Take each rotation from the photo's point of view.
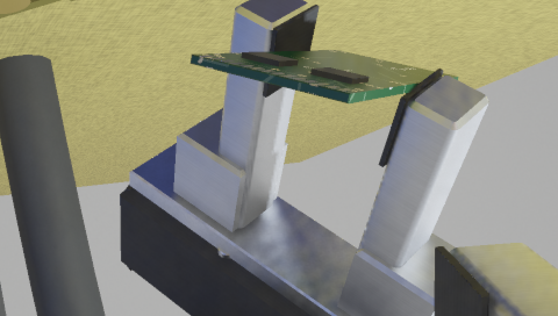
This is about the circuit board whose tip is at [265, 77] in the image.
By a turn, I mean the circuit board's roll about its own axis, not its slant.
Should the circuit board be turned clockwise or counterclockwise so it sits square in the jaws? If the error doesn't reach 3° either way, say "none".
clockwise
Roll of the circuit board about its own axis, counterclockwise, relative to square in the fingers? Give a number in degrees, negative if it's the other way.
14
